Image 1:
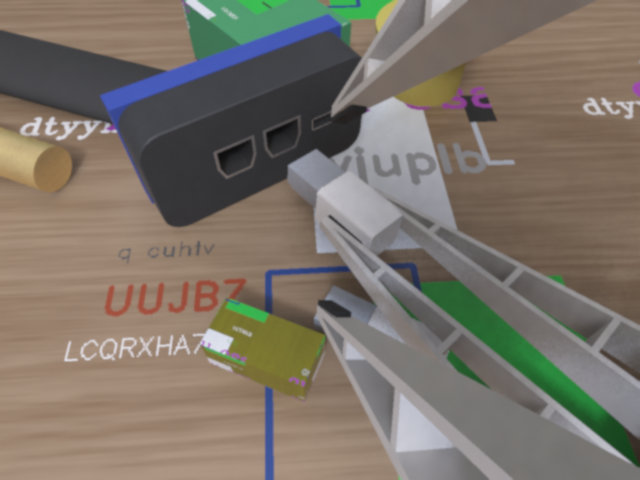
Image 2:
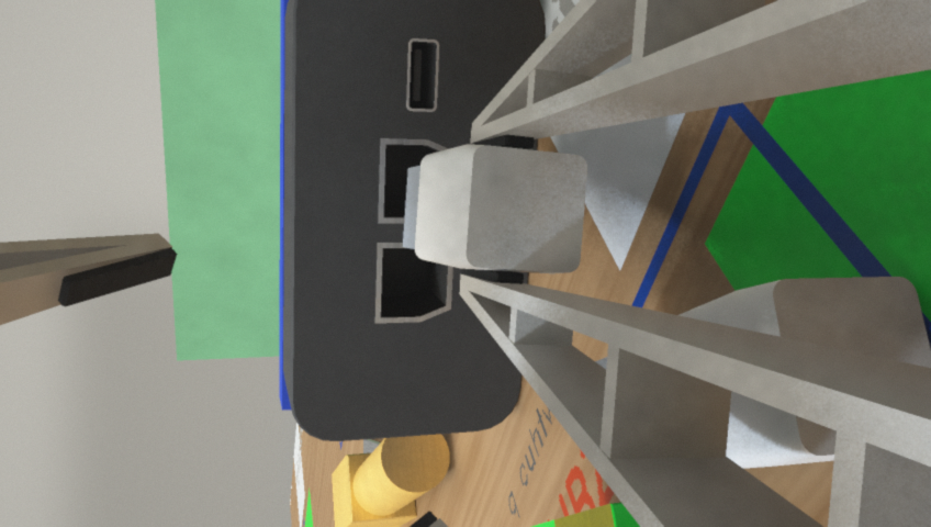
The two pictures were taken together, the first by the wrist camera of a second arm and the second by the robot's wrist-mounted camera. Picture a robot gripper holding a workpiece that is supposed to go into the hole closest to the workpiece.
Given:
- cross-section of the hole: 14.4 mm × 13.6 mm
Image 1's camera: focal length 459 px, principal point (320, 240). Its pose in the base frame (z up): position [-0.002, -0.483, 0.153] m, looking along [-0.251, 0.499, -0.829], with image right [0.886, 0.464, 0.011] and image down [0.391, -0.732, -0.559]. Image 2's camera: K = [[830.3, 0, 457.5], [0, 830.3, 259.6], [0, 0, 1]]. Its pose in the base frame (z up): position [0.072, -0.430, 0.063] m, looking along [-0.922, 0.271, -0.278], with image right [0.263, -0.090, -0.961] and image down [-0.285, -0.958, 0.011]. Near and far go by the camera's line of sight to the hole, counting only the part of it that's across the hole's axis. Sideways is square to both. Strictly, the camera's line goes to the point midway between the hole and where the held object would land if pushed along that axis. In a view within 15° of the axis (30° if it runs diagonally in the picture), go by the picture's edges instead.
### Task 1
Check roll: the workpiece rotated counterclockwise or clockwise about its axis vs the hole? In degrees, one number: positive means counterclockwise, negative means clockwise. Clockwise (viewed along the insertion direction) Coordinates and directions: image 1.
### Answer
-4
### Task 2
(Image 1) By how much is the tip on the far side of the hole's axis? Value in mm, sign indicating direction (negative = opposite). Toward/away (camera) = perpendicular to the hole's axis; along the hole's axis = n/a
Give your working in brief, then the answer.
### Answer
Image 1: tip at (301, 169), hole at (282, 138)
Image 2: tip at (440, 210), hole at (418, 181)
Let g be the gap along the axis, d the offset away from image 1's camera, and s the offset to the right in image 1
s ≈ -2.5 mm
In image 1 it looks 13.0 mm out along the axis: 0.77 g + 0.64 d + 0.01 s = 13.0
In image 2 it looks 2.6 mm across the axis (down is positive): -0.79 d - 0.61 s = 2.6
Solving: g = 18.0 mm, d = -1.4 mm
So: -1.4
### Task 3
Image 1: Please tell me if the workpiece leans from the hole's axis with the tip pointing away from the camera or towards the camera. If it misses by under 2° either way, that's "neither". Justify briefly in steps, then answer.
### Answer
If it were straight, the workpiece would be seen about 54° from end-on
It's seen about 59° from end-on
Its tail end leans 59 - 54 = 5° away from the camera, so its tip points towards the camera
So: Towards
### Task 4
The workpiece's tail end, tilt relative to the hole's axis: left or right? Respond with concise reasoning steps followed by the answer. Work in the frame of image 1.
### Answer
Tip at (301, 169)
30 mm back along its center line: (358, 217)
If it were straight, that would be at (347, 224)
The difference has a component of 12.2 px right
At about 2.9 px/mm, that's 12.2 / 2.9 = 4.2 mm
Its tail end leans asin(4.2 / 30) = 8° that way, so its tip points left
So: Right
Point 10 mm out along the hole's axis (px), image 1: (296, 153)
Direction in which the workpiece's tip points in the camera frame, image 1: [-0.68, -0.62, 0.40]
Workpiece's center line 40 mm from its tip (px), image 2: (521, 210)
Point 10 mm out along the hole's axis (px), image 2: (431, 188)
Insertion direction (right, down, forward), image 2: [-0.27, -0.21, 0.94]
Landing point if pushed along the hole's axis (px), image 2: (417, 196)
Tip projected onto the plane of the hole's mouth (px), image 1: (276, 140)
